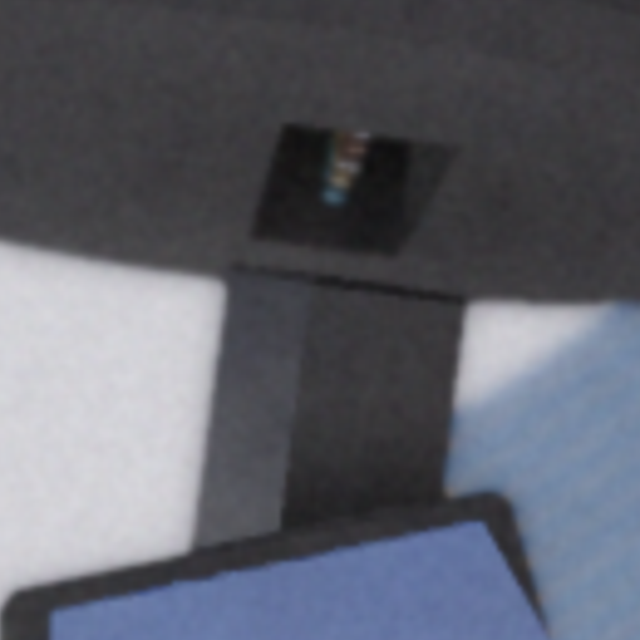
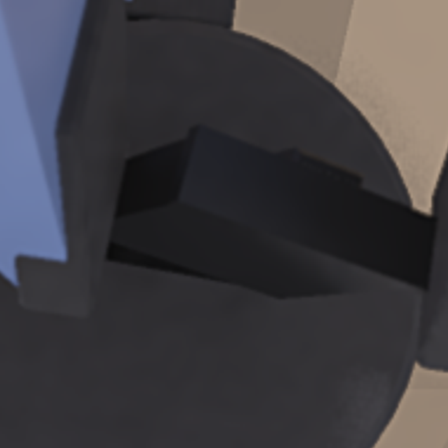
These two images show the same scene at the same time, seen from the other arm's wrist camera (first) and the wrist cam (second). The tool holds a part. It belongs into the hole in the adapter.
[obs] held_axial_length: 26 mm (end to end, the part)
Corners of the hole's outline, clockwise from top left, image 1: (282, 122), (462, 146), (398, 259), (247, 239)

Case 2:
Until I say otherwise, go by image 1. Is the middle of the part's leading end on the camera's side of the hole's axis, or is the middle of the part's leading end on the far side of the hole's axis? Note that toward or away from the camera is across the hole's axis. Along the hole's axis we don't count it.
Camera's side

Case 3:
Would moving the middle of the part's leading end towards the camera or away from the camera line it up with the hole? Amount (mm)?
1.9 mm away
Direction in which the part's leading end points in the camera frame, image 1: [0.13, -0.99, 0.12]
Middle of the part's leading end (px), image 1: (338, 277)

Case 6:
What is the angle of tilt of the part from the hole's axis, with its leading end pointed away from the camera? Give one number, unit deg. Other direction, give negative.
-11

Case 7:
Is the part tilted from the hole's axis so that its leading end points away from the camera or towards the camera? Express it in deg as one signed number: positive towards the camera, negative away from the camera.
11
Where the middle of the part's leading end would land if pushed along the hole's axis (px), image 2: (178, 240)
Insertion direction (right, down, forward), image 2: [-0.31, 0.11, 0.95]

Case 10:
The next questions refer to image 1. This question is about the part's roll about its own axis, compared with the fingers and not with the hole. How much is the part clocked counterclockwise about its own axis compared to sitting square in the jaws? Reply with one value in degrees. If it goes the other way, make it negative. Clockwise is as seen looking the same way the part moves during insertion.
-7
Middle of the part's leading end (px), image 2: (186, 236)

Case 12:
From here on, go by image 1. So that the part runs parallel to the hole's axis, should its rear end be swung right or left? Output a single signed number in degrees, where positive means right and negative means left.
1

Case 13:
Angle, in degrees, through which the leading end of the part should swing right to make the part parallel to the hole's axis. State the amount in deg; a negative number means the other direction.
-1
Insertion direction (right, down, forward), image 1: [0.11, -0.95, 0.30]
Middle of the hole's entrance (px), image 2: (198, 244)

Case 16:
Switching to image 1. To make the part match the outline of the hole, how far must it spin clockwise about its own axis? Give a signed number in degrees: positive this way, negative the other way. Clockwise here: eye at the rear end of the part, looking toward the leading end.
-7
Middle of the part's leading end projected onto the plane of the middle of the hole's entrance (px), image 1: (349, 186)
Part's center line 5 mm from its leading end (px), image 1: (320, 414)
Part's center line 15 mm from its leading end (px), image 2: (256, 223)
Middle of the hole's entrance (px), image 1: (345, 196)
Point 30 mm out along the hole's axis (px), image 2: (285, 203)

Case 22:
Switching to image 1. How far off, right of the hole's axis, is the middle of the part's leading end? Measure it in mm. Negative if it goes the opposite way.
0.1
